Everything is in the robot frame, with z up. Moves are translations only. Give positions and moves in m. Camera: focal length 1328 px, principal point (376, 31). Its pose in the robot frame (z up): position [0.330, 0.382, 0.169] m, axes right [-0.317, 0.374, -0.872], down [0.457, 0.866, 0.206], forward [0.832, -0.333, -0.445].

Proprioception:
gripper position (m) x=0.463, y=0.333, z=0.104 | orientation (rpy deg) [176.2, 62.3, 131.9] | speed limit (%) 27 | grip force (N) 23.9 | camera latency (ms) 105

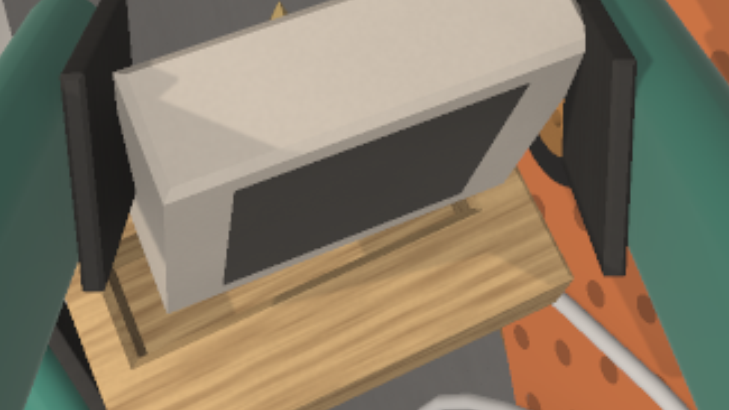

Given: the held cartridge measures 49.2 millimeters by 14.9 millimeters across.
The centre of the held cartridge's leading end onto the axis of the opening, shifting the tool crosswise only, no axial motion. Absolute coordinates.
x=0.465, y=0.333, z=0.109

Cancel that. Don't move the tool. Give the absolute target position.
x=0.463, y=0.333, z=0.104
